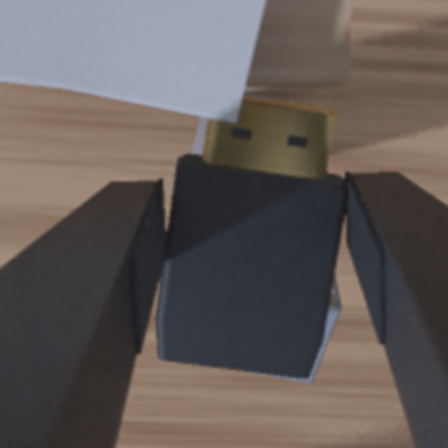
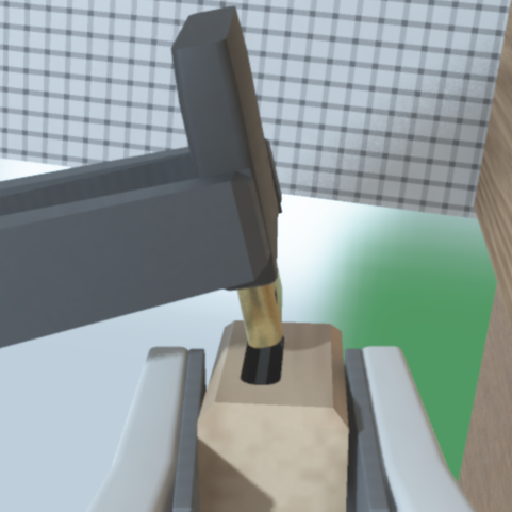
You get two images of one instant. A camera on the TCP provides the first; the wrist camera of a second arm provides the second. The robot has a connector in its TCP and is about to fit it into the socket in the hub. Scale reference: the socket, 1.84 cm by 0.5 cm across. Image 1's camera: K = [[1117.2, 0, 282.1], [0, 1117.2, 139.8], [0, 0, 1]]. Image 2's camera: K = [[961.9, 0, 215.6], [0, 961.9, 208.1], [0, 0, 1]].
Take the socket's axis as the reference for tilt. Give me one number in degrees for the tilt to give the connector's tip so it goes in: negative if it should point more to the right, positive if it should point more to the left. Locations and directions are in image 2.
+11°
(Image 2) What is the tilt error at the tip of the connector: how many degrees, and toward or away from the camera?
9° away from the camera
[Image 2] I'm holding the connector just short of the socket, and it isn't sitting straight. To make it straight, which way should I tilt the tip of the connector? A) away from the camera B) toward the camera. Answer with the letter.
B
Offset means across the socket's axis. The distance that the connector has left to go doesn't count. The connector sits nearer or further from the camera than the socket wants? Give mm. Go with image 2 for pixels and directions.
Further, 6 mm.
